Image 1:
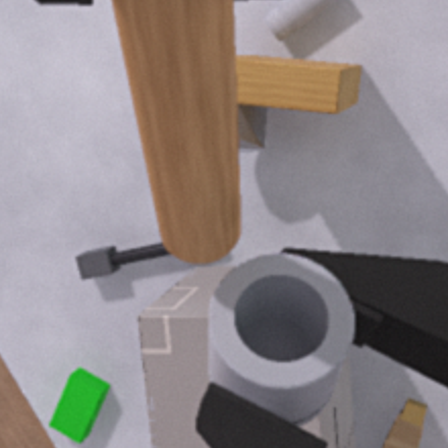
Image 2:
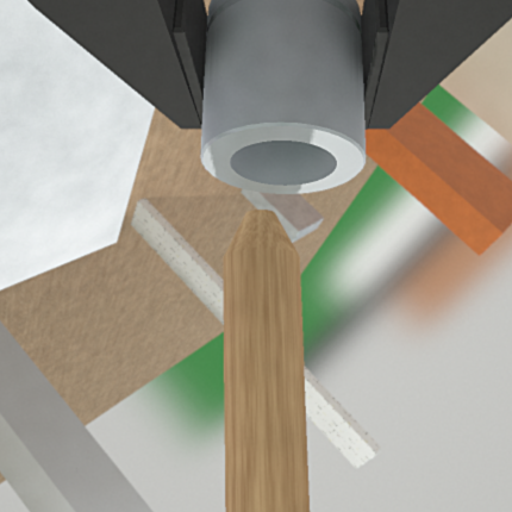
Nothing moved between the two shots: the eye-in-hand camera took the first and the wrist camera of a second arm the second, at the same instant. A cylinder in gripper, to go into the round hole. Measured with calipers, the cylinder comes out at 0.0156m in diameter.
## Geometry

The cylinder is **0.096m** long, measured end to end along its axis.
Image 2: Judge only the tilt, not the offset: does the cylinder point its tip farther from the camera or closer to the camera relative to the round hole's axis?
closer
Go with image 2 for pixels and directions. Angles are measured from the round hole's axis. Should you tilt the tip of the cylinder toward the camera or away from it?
away
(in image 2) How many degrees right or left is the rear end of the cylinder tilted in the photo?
2° right.
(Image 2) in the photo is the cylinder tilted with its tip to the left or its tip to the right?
left
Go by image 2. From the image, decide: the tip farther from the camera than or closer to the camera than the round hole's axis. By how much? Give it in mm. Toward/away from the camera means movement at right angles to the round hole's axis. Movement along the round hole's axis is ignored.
20 mm farther
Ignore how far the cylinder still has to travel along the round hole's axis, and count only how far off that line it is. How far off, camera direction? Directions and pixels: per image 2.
20 mm too far from the camera.
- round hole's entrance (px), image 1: (281, 317)
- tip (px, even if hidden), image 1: (203, 249)
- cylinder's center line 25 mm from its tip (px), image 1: (195, 184)
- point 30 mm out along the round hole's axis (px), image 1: (294, 243)
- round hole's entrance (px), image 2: (283, 165)
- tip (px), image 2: (260, 213)
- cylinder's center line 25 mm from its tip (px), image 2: (263, 334)
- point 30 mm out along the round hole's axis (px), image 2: (282, 341)
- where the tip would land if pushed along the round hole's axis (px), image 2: (260, 204)
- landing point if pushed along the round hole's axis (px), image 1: (203, 254)
